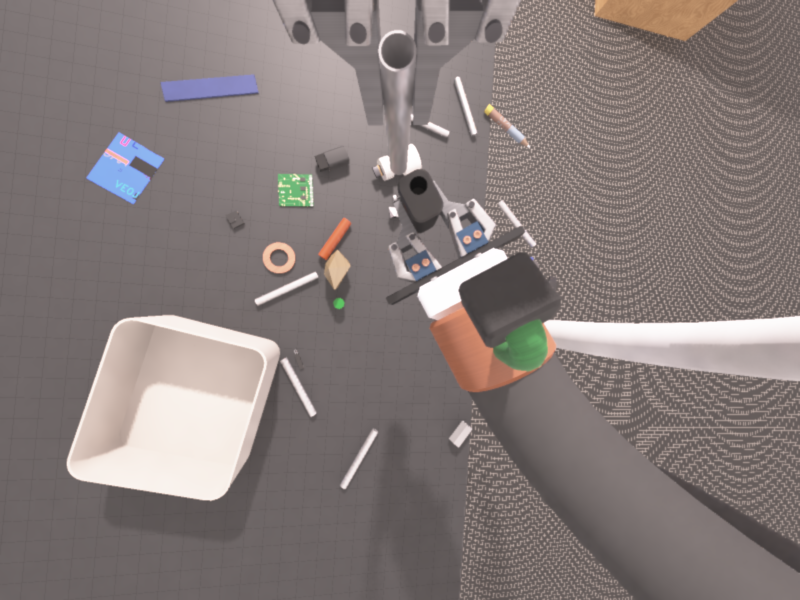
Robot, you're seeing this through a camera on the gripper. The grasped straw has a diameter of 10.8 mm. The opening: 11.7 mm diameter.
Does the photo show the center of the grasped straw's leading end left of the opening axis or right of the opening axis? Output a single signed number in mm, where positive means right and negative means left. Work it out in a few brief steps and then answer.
Tip at (398, 165), opening at (418, 185)
Gap along the axis ≈ 10.6 mm
Pushed straight in, it lands at (399, 171)
Its miss has a component of 19.2 px left
Scale that way ≈ 1.56 px/mm
Offset = 19.2 / 1.56 = 12.3 mm
Answer: -12.3
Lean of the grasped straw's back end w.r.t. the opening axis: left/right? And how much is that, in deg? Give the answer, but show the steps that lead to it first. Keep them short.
Tip at (398, 165)
50 mm back along its center line: (398, 127)
If it were straight, that would be at (392, 129)
The difference has a component of 5.8 px right
At about 2.27 px/mm, that's 5.8 / 2.27 = 2.6 mm
Its back end leans asin(2.6 / 50) = 3° that way, so its tip points left
Answer: right, 3°
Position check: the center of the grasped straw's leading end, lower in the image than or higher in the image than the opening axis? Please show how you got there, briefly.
Tip at (398, 165), opening at (418, 185)
Gap along the axis ≈ 10.6 mm
Pushed straight in, it lands at (399, 171)
Its miss has a component of 14.7 px up in the image
Scale that way ≈ 1.63 px/mm
Offset = 14.7 / 1.63 = 9.0 mm
Answer: higher
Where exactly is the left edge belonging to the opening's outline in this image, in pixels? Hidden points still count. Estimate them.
(409, 185)
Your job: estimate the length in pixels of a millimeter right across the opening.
1.6
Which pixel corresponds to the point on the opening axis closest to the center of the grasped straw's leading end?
(418, 181)
